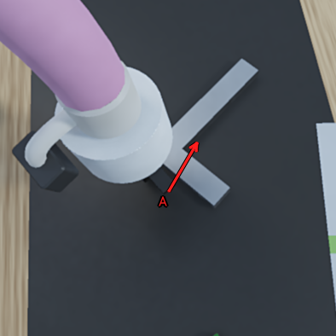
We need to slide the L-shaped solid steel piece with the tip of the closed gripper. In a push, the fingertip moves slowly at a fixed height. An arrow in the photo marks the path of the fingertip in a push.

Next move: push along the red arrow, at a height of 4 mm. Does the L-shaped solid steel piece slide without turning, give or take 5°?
Yes

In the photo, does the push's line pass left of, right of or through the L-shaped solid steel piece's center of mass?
Through it

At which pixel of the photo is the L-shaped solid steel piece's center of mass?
(203, 131)

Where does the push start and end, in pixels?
From (169, 190) to (196, 143)
